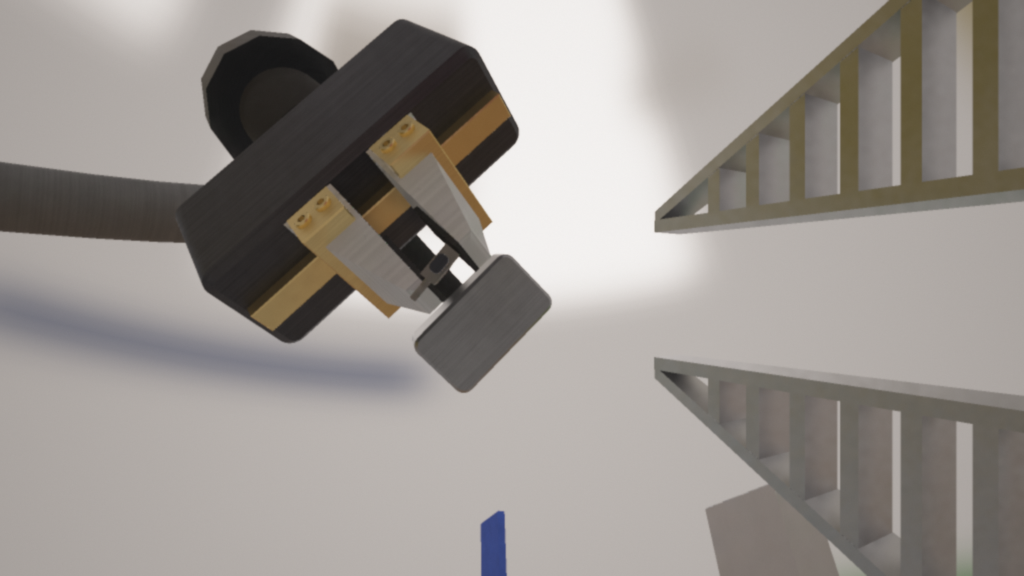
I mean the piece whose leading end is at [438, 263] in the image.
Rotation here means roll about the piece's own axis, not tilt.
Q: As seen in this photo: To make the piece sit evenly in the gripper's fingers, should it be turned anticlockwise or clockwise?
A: clockwise

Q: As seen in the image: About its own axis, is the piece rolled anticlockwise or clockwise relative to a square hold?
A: anticlockwise

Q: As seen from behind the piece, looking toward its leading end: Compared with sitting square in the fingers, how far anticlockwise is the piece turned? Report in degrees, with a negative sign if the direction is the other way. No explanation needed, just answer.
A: -7
